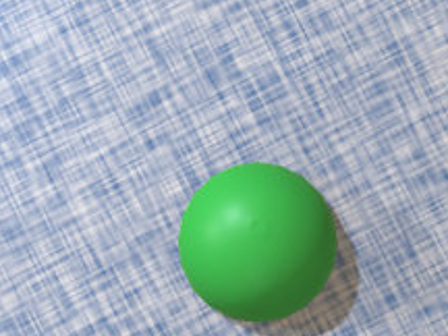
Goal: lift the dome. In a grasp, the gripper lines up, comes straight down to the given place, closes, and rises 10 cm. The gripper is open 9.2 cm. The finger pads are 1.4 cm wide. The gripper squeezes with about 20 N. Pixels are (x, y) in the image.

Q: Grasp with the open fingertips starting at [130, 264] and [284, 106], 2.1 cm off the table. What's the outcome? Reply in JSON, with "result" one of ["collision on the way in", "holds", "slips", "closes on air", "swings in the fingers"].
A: {"result": "slips"}
